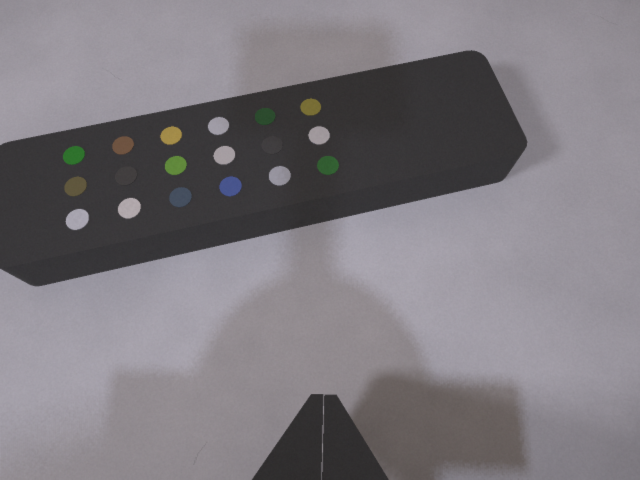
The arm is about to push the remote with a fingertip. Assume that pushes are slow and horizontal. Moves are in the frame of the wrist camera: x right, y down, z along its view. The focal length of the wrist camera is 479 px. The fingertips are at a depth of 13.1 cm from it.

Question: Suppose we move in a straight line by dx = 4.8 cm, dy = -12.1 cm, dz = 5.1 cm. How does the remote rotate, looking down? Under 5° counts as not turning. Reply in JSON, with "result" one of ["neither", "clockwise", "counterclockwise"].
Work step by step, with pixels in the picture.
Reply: The push goes from [323, 416] to [447, 49].
In the picture, it goes mostly up.
The center of mass is at [263, 162]. Projected to the push's height, it's at [262, 157].
The push's line passes right of the center of mass.
Pushing up, right of the center of mass, turns it counterclockwise.
Answer: {"result": "counterclockwise"}

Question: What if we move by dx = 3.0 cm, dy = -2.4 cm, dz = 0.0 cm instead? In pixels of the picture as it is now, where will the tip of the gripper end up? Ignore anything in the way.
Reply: [433, 330]

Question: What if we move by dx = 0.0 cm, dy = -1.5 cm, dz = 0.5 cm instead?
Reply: [323, 357]
